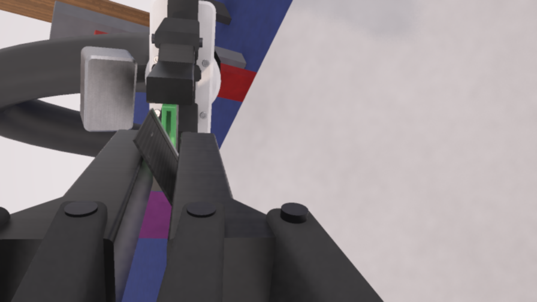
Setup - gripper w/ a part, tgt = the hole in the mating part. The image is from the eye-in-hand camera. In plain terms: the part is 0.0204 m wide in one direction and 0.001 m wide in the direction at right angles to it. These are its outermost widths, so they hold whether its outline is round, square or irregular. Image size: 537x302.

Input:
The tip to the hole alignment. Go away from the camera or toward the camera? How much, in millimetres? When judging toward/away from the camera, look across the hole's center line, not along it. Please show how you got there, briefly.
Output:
Tip at (166, 135), hole at (168, 140)
Gap along the axis ≈ 6.7 mm
Pushed straight in, it lands at (167, 130)
Its miss has a component of 9.4 px toward the camera
Scale that way ≈ 2.72 px/mm
Offset = 9.4 / 2.72 = 3.5 mm
Final answer: 3.5 mm away

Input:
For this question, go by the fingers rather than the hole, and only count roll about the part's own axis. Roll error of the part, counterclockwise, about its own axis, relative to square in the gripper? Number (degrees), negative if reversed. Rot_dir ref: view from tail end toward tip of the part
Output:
+29

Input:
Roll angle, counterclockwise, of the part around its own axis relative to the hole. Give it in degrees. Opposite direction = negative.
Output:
+29

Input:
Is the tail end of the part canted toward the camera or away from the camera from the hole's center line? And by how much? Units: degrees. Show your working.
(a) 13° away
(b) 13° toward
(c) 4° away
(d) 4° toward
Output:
If it were straight, the part would be seen about 16° from end-on
It's seen about 12° from end-on
Its tail end leans 16 - 12 = 4° toward the camera, so its tip points away from the camera
Final answer: d

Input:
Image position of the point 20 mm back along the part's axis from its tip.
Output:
(163, 149)

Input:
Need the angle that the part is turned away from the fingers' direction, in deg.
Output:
5

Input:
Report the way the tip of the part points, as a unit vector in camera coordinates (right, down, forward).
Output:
[-0.20, -0.25, 0.95]
